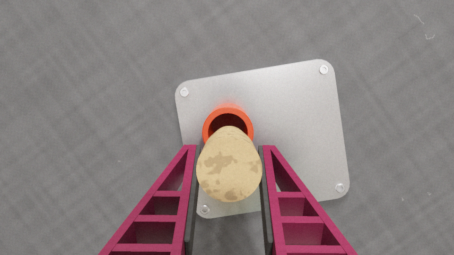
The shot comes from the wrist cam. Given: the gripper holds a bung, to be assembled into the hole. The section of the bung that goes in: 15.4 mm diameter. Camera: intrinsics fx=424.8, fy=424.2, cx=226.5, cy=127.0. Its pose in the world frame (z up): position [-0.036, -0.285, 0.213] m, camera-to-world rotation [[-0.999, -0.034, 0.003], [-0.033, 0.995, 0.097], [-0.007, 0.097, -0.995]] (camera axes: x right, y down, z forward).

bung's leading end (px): [229, 143]
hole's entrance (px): [227, 132]
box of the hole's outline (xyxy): [207, 112, 247, 152]
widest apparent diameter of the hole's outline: 40 px
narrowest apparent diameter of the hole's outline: 40 px
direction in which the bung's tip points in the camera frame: [0.00, -0.13, 0.99]
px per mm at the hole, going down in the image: 2.5
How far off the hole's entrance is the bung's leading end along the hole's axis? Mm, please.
Can't tell exactly from nearly end-on: roughly 20 to 38 mm. A side view would settle it.
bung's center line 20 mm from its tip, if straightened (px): [229, 152]
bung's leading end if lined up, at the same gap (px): [227, 141]
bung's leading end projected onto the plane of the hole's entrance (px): [229, 134]
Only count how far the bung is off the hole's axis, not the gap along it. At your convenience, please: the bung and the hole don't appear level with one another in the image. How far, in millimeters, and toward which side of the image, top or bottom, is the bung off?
Toward the bottom, 0.6 mm
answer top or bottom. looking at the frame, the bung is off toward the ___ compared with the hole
bottom
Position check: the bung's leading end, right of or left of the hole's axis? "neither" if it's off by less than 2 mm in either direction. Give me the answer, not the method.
neither
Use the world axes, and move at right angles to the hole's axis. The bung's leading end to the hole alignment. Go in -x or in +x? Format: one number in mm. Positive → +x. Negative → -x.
+0.6
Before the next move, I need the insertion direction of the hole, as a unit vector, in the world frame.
[0.00, 0.00, -1.00]
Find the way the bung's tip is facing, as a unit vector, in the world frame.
[0.00, -0.04, -1.00]
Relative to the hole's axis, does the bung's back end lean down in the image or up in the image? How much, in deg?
2 degrees down
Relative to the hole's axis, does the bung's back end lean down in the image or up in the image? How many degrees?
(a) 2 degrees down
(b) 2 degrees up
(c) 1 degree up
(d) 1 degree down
a
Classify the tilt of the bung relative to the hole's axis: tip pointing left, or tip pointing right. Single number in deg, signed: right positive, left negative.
0
